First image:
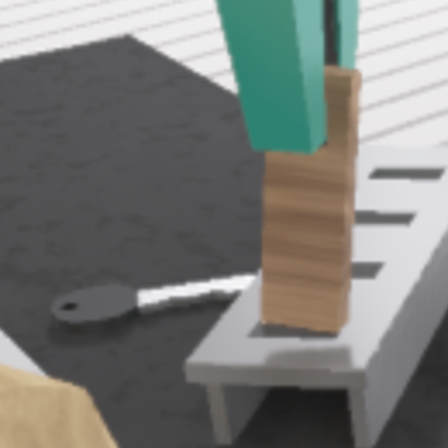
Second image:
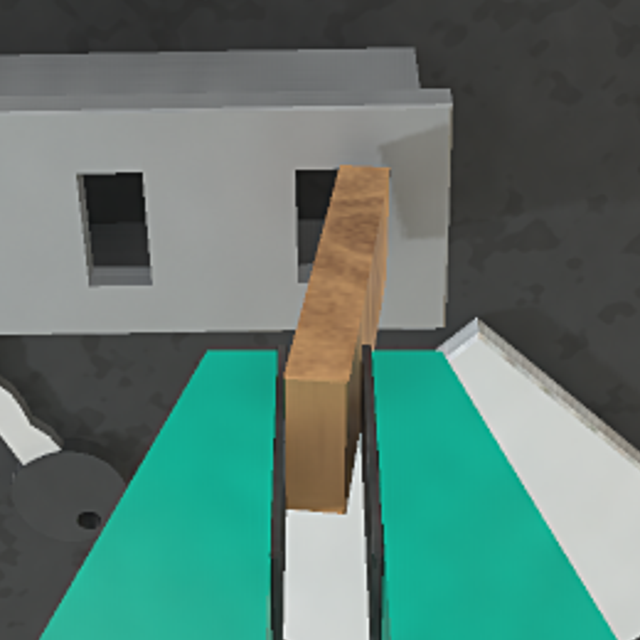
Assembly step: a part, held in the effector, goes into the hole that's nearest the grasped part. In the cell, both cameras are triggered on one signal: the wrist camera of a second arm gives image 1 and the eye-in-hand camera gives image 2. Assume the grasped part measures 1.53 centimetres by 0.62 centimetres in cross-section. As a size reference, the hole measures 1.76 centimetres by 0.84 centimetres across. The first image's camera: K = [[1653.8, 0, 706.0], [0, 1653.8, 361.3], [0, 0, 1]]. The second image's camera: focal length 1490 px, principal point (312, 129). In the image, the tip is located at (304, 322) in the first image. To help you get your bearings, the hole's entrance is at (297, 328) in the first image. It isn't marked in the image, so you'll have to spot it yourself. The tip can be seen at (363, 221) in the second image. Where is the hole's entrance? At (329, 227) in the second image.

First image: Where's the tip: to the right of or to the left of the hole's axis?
right
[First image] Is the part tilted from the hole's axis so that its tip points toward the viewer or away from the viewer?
toward
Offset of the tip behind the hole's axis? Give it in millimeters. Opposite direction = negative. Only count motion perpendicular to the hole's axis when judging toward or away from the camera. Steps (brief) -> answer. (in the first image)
The first image: tip at (304, 322), hole at (297, 328)
The second image: tip at (363, 221), hole at (329, 227)
Let g be the gap along the axis, d the offset away from the first image's camera, and s the offset to the right in the first image
s ≈ 1.4 mm
In the first image it looks 1.0 mm out along the axis: 0.9 g + 0.43 d = 1.0
In the second image it looks 4.4 mm across the axis (right is positive): -0.93 d - 0.36 s = 4.4
Solving: g = 3.6 mm, d = -5.3 mm
=> -5.3
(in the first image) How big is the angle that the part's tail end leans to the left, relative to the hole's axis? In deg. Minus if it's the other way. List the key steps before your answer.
Tip at (304, 322)
30 mm back along its center line: (311, 170)
If it were straight, that would be at (284, 174)
The difference has a component of 27.5 px to the right
At about 5.61 px/mm, that's 27.5 / 5.61 = 4.9 mm
Its tail end leans asin(4.9 / 30) = 9° that way, so its tip points to the left
=> -9
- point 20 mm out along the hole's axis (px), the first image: (284, 233)
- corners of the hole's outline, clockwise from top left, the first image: (261, 317), (348, 320), (335, 339), (246, 336)
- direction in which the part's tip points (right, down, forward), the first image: [-0.13, 0.93, 0.36]
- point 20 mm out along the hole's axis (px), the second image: (330, 321)
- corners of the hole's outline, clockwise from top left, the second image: (294, 169), (361, 168), (361, 281), (298, 282)
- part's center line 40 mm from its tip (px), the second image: (326, 394)
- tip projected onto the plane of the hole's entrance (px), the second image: (363, 205)
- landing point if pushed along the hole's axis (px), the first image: (307, 339)
